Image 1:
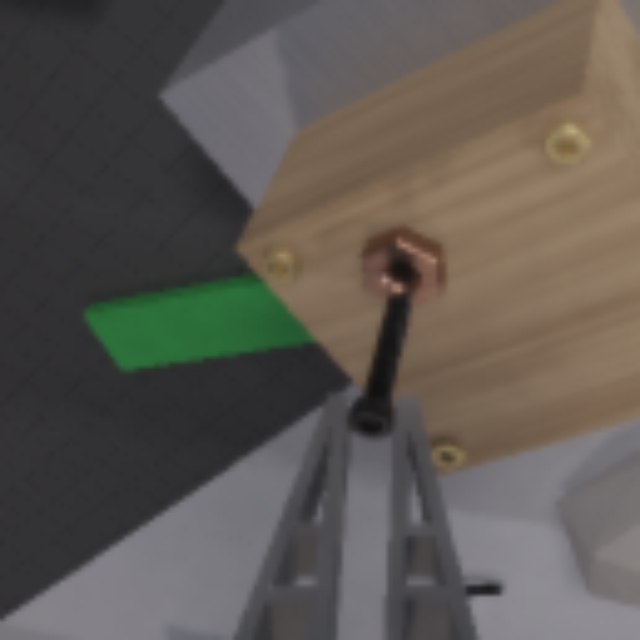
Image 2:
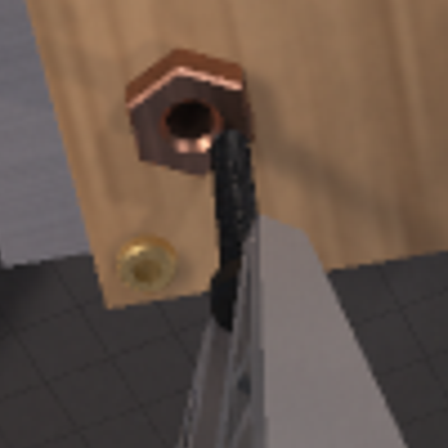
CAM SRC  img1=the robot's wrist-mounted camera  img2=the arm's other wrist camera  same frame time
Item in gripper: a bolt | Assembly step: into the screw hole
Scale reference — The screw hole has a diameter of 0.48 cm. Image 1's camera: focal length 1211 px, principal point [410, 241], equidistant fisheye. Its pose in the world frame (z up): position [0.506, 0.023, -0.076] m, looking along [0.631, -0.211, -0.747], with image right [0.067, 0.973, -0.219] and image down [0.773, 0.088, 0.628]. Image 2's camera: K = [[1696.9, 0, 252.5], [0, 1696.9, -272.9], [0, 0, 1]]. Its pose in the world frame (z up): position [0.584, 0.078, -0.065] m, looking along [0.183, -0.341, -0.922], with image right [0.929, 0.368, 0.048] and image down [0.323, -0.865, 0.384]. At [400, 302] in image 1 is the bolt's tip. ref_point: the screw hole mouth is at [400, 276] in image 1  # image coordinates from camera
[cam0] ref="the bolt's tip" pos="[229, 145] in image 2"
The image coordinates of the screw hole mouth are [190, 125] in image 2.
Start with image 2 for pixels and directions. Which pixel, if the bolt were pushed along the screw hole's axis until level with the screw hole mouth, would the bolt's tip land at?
[228, 138]

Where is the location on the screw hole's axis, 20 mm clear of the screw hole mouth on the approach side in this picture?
[194, 263]

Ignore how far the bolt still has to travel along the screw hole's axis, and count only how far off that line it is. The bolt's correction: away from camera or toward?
Toward the camera.

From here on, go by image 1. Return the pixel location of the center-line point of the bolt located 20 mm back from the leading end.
[376, 401]

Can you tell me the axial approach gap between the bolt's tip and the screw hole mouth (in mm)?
1.1 mm

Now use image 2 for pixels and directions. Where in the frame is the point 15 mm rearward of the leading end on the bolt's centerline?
[239, 239]

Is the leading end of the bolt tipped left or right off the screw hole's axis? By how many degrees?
left, 2°

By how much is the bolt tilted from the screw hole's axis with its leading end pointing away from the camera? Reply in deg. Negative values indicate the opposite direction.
3

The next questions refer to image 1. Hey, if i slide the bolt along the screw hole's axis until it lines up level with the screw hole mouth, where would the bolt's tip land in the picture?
[401, 297]

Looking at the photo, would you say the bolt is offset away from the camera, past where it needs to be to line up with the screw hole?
Yes

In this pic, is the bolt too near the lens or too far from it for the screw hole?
Too far
